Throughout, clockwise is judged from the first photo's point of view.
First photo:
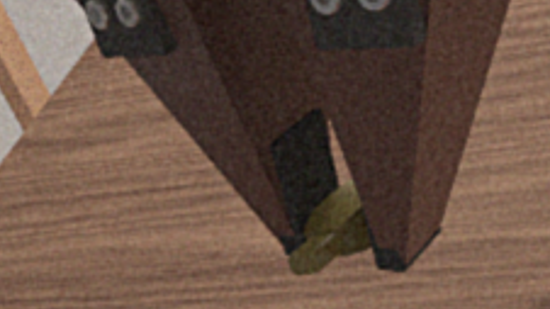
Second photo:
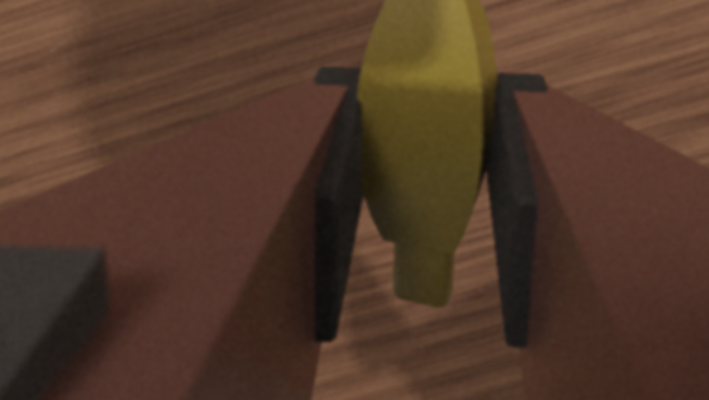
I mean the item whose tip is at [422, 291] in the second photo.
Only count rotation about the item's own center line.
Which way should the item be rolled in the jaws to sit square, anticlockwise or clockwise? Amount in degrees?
clockwise, 14 degrees
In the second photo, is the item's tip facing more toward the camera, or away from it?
away
